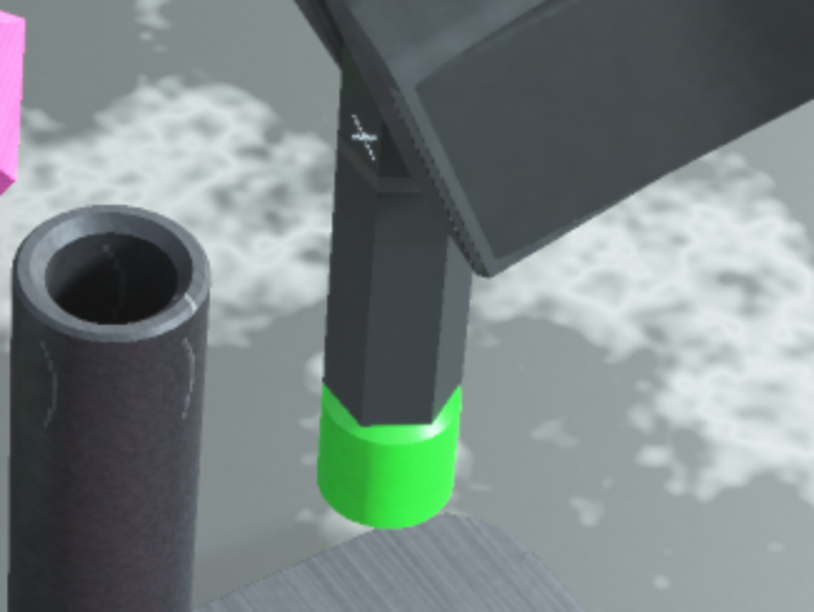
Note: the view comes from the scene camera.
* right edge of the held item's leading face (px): x=435, y=491

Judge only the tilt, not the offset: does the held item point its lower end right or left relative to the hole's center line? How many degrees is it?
right, 1°

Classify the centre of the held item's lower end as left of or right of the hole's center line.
right

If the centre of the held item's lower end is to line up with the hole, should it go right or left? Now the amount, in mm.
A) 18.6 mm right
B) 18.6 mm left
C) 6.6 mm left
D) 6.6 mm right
B
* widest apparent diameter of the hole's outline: 134 px
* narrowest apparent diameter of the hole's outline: 92 px
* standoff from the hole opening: 2.6 mm
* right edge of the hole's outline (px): x=178, y=272
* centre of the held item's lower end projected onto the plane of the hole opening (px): x=381, y=516
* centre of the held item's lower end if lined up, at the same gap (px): x=112, y=240
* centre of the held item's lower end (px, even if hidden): x=383, y=488
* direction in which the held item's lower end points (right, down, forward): [-0.04, 0.77, 0.64]
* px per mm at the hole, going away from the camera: 10.3

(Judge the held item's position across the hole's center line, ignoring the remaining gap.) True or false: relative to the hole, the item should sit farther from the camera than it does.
True

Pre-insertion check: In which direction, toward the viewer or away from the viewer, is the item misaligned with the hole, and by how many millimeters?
Toward the viewer, 20.9 mm
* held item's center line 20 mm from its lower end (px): x=402, y=256
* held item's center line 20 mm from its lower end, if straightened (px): x=408, y=254
